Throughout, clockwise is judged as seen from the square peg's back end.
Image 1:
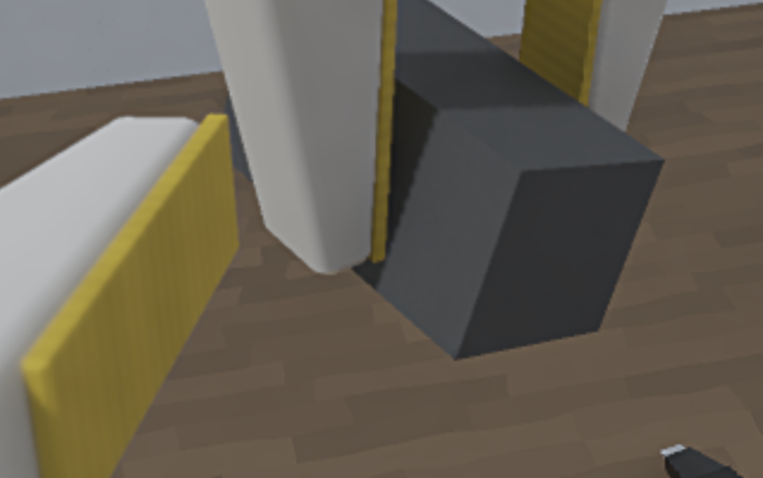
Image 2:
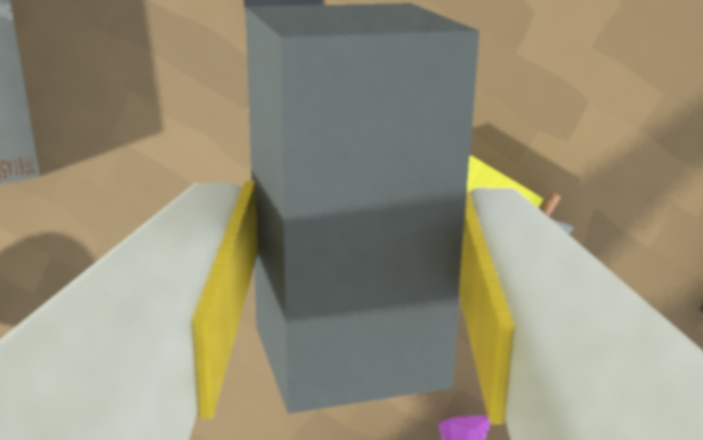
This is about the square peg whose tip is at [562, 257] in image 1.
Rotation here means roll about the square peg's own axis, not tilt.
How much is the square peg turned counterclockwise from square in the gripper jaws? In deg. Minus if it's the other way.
16.7
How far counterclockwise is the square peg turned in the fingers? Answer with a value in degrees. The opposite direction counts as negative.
16.7
